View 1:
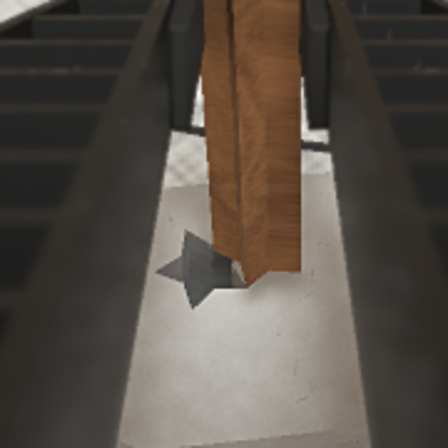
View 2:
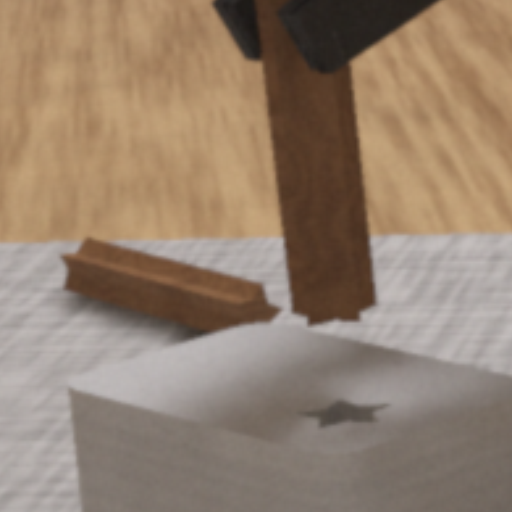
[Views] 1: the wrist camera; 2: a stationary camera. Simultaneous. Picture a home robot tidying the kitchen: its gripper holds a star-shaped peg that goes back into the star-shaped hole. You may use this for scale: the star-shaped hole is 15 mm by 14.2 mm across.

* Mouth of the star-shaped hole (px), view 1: (204, 267)
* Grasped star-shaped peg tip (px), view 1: (261, 249)
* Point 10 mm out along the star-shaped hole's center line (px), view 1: (201, 229)
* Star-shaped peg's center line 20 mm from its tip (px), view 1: (258, 157)
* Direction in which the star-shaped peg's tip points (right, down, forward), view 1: [0.02, 0.77, 0.64]
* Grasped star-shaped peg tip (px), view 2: (334, 313)
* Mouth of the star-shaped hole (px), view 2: (345, 413)
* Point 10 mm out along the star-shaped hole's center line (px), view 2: (340, 350)
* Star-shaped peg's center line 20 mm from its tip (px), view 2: (320, 187)
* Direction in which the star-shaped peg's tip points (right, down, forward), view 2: [0.10, 0.92, 0.38]
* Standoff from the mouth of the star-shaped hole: 12.8 mm
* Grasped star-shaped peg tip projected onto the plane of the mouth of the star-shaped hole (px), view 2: (340, 393)
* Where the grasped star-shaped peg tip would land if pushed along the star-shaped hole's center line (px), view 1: (262, 298)
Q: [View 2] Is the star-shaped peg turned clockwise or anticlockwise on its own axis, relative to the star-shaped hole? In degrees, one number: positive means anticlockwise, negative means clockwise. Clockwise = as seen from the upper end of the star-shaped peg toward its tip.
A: -6
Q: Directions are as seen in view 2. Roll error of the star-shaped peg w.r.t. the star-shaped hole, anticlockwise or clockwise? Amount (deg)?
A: 6° clockwise
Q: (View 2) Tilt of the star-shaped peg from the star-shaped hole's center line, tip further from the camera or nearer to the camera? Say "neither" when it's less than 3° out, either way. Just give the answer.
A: neither
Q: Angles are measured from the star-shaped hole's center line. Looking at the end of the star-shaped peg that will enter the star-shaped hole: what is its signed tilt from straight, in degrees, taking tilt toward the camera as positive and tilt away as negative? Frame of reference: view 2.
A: -2°
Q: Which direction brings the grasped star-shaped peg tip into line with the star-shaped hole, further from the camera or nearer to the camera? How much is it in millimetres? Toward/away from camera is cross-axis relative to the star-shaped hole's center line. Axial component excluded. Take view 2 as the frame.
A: 10.7 mm nearer
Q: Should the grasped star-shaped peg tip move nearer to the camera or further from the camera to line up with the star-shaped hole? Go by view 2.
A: Nearer
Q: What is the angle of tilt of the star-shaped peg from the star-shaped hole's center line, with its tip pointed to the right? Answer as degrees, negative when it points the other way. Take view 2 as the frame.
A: 2
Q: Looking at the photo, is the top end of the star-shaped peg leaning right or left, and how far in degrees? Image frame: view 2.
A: Left, 2°
